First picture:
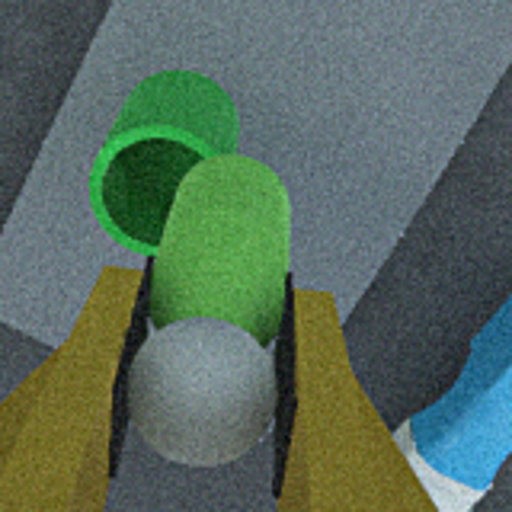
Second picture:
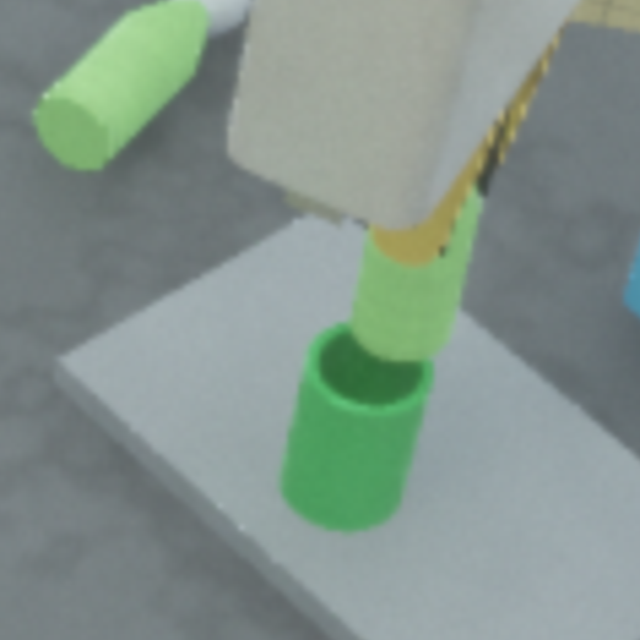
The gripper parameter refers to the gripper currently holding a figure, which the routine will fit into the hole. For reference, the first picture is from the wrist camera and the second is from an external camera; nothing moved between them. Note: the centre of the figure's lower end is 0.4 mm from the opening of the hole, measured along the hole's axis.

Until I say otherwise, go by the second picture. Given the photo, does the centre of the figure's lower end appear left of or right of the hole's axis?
right

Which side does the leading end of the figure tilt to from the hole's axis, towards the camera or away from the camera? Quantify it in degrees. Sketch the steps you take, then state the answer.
If it were straight, the figure would be seen about 45° from end-on
It's seen about 44° from end-on
Its tail end leans 45 - 44 = 1° towards the camera, so its leading end points away from the camera
So: 1° away

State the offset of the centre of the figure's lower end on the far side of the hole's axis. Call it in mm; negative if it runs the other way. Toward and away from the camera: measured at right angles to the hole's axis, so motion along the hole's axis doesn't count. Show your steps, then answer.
The second picture: leading end at [400, 326], hole at [369, 367]
The first picture: leading end at [232, 207], hole at [159, 193]
Let g be the gap along the axis, d the offset away from the second picture's camera, and s the offset to the right in the second picture
s ≈ 3.4 mm
In the second picture it looks 7.7 mm out along the axis: 0.7 g + 0.72 d = 7.7
In the first picture it looks 10.8 mm across the axis (right is positive): 0.9 d + 0.43 s = 10.8
Solving: g = 0.3 mm, d = 10.4 mm
So: 10.4
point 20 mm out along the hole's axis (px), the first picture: [141, 255]
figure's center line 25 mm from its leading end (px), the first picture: [219, 285]
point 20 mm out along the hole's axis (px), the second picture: [390, 282]
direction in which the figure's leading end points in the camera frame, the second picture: [0.04, 0.60, 0.80]
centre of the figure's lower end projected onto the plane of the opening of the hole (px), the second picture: [400, 328]
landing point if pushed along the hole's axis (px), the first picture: [232, 206]
